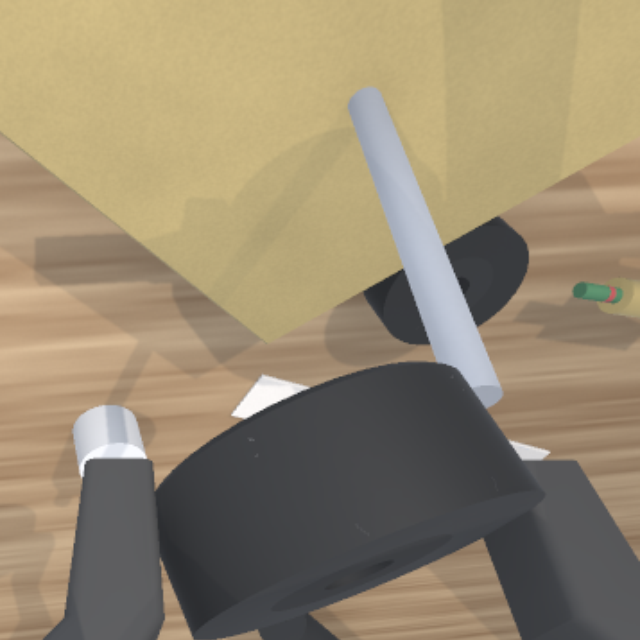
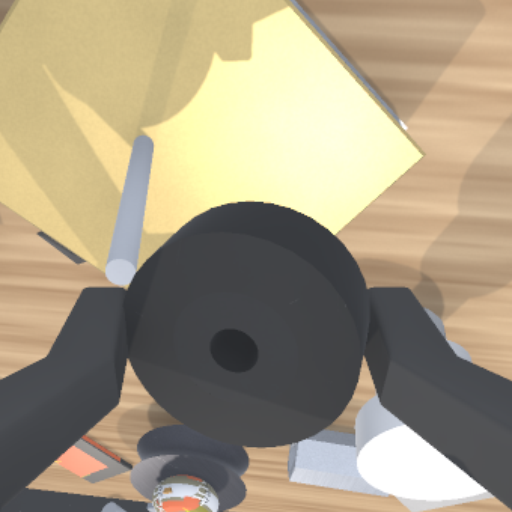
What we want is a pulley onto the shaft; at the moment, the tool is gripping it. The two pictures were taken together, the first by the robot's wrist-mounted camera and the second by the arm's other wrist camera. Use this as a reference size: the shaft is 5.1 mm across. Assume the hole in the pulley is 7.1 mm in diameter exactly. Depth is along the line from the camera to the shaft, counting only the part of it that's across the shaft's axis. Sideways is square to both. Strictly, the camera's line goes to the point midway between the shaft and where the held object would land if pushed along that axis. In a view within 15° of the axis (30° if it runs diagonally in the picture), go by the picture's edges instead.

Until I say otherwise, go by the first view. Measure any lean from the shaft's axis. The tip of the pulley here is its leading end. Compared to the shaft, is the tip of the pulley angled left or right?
Left.

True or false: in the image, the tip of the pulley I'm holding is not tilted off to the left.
False

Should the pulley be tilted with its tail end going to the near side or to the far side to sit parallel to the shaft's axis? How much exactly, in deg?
near side, 16°

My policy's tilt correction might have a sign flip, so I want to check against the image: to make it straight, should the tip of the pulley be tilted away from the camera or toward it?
The tip should be tilted away from the camera.

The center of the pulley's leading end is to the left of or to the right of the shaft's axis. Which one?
left

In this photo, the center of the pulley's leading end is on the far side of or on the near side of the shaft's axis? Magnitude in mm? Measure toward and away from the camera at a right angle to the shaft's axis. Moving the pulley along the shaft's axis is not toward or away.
near side, 11.9 mm

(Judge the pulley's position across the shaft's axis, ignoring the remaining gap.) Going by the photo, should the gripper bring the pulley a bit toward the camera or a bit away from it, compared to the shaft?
A bit away from the camera, 11.9 mm.
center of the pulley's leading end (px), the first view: (294, 455)
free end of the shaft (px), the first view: (477, 399)
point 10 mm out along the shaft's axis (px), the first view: (506, 475)
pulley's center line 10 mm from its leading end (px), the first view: (341, 542)
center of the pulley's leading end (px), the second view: (258, 307)
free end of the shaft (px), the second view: (120, 272)
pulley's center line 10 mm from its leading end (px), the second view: (240, 338)
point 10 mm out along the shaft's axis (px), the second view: (114, 306)
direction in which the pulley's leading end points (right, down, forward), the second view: [0.32, -0.51, 0.80]
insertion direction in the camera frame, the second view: [-0.03, -0.63, 0.78]
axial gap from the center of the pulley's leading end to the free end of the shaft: 9.1 mm
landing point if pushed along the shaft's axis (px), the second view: (253, 276)
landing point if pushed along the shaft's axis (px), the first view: (282, 387)

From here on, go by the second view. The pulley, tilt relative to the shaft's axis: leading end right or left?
right

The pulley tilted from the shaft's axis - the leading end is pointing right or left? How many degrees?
right, 20°

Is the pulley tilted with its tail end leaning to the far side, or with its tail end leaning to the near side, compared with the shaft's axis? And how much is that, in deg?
near side, 6°

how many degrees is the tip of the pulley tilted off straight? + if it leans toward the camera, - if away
-6°
